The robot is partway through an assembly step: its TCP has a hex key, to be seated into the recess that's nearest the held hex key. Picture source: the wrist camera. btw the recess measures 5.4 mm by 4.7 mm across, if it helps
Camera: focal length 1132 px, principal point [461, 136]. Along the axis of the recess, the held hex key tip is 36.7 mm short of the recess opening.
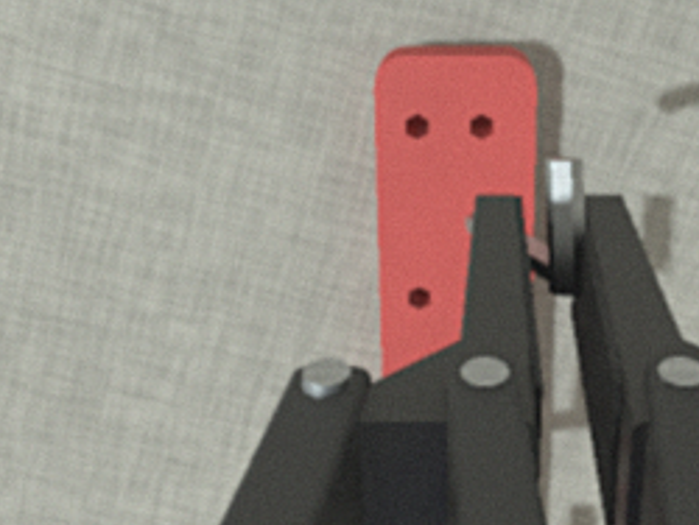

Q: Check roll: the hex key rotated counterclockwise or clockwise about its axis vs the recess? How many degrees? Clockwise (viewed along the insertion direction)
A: Unclear from this view: probably between 24 degrees clockwise and 4 degrees counterclockwise. I'd look again from closer, or from another side.

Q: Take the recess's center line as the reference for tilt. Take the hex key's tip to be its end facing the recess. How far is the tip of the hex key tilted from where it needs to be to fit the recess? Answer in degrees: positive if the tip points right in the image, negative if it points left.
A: -15°

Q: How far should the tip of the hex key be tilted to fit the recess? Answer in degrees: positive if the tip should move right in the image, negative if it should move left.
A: +15°

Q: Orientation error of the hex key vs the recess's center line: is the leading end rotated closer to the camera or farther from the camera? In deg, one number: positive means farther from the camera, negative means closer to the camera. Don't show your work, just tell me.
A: 15

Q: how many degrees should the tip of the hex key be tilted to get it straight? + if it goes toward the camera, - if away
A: +15°

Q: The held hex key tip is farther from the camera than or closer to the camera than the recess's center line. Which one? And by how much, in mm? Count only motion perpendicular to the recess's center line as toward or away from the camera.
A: 3 mm farther

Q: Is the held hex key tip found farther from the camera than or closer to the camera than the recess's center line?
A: Farther

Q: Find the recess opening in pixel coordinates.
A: [481, 126]

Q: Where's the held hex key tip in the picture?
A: [478, 222]

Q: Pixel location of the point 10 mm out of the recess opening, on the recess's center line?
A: [482, 145]

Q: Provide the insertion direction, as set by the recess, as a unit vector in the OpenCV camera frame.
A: [0.00, -0.34, 0.94]

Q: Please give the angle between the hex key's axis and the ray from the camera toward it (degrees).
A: 18

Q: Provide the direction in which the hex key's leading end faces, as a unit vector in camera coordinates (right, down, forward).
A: [-0.25, -0.08, 0.96]

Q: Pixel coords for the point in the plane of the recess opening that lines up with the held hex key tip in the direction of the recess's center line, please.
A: [475, 143]

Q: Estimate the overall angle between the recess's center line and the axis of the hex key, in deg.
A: 21
